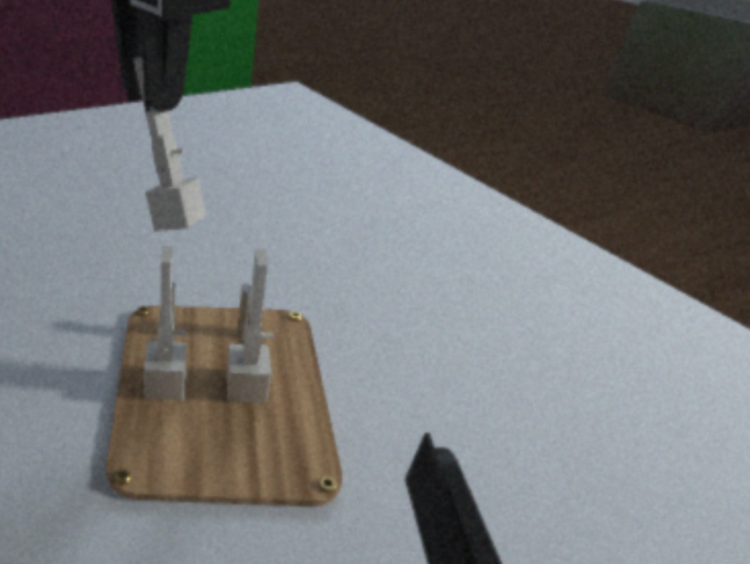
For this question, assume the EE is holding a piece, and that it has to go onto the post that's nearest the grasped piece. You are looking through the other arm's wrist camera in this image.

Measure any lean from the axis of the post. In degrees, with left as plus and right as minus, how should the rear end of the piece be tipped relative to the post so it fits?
-13.0°
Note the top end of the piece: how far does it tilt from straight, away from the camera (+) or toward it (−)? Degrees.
15.9°
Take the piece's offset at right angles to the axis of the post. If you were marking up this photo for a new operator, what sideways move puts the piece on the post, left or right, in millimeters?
Left, 3 mm
